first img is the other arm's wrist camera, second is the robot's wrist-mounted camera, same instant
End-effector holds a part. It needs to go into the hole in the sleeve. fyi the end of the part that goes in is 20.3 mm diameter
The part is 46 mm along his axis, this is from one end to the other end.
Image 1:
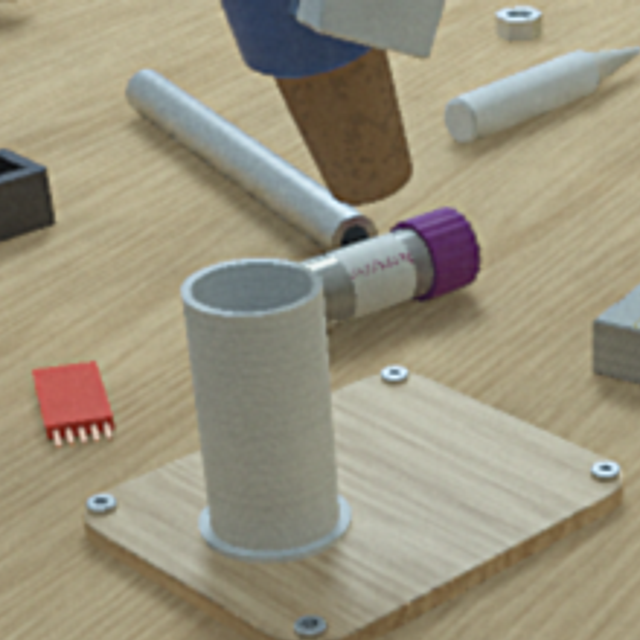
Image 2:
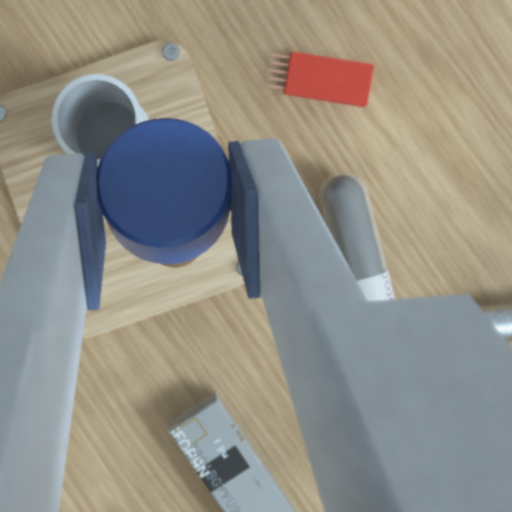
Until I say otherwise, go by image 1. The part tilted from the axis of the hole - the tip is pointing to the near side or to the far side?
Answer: Far side

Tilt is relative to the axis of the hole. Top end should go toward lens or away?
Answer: away

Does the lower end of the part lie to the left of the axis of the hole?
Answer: No

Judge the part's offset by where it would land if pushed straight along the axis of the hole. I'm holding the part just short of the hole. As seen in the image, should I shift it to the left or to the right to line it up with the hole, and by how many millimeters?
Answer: To the left, 22.5 mm

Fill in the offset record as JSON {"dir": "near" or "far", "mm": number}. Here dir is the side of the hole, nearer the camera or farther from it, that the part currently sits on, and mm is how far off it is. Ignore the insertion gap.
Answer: {"dir": "far", "mm": 30.3}

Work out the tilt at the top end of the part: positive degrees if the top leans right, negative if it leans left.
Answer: -15°

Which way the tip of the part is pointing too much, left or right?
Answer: It points too much to the right.
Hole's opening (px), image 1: (251, 286)
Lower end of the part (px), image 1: (371, 180)
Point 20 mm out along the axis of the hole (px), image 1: (240, 173)
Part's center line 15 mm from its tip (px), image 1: (346, 108)
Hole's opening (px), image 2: (96, 119)
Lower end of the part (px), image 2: (174, 237)
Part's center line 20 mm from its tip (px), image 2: (170, 215)
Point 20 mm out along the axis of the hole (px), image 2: (89, 110)
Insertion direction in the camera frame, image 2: [0.01, -0.06, 1.00]
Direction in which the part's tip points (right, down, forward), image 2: [0.08, 0.24, 0.97]
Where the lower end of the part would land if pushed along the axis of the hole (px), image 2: (174, 236)
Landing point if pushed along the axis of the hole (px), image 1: (373, 213)

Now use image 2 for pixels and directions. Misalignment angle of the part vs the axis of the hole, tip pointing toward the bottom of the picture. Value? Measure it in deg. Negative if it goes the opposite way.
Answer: 17

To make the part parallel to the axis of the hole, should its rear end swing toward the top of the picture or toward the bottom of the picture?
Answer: Down
